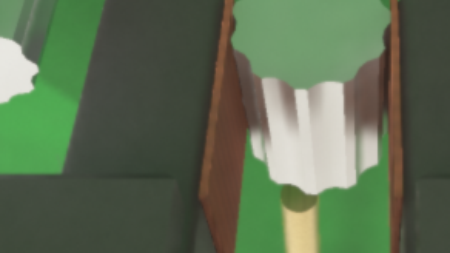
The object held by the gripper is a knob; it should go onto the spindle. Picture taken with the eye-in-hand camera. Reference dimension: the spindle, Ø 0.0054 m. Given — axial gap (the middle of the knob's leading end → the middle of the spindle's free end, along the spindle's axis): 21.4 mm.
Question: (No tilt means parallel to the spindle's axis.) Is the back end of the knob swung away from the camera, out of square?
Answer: Yes
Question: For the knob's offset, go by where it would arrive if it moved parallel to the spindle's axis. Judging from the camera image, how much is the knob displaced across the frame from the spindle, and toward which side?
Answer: 2.9 mm toward the right
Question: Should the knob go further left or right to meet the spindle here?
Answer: left
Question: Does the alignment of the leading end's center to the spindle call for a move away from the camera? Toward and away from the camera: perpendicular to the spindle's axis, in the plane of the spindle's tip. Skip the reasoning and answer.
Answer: Yes
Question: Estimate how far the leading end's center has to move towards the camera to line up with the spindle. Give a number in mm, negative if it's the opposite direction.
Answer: -1.4
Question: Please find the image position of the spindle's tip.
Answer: (299, 194)
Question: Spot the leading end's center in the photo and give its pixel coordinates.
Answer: (319, 130)
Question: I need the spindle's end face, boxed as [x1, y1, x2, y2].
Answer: [280, 176, 318, 212]
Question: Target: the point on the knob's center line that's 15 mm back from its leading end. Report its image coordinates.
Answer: (313, 60)
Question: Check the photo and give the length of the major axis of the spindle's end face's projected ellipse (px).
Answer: 38
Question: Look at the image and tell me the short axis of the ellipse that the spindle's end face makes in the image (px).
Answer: 36
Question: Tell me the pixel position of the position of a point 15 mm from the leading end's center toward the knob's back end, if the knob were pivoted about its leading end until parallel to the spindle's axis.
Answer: (318, 64)
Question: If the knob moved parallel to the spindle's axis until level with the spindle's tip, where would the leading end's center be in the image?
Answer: (320, 202)
